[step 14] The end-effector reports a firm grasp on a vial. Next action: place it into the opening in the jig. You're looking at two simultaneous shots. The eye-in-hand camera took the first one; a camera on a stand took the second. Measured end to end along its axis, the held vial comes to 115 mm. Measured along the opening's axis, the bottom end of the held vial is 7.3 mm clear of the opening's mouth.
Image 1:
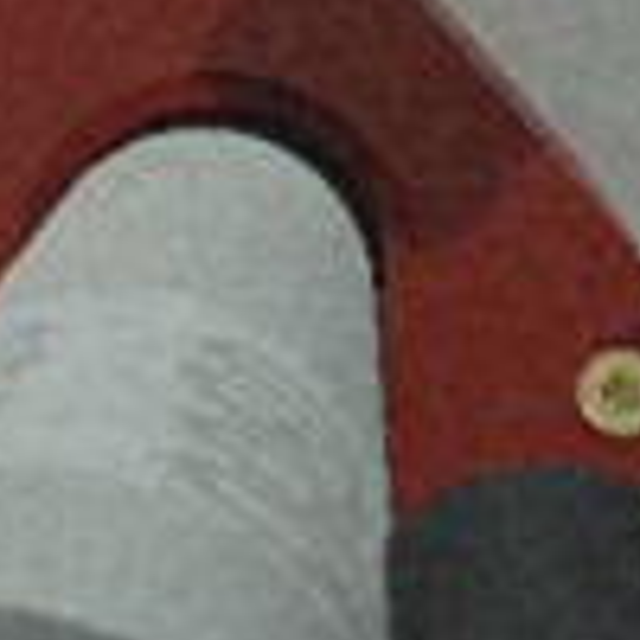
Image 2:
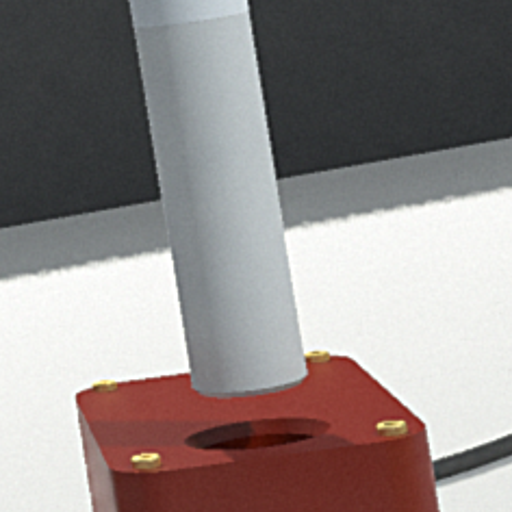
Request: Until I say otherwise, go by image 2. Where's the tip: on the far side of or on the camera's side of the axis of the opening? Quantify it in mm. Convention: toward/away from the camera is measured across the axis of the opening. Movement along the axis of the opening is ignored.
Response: far side, 0.3 mm
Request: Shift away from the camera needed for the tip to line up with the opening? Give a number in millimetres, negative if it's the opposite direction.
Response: -0.3
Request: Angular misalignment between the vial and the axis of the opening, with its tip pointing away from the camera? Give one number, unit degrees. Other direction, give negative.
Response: 0.3
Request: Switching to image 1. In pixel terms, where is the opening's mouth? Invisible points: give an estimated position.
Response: [216, 277]
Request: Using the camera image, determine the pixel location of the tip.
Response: [203, 297]
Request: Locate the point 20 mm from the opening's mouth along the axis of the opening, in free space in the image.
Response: [196, 337]
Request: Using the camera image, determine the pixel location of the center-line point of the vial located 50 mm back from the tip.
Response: [138, 509]
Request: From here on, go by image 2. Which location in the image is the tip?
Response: [250, 386]
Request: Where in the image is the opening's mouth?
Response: [256, 433]
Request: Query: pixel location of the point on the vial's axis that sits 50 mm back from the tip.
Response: [198, 63]
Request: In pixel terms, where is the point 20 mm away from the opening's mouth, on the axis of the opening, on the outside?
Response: [236, 304]
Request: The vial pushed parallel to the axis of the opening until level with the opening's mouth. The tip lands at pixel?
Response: [257, 433]
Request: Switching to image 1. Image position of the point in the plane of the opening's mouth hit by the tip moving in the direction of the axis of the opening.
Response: [210, 277]
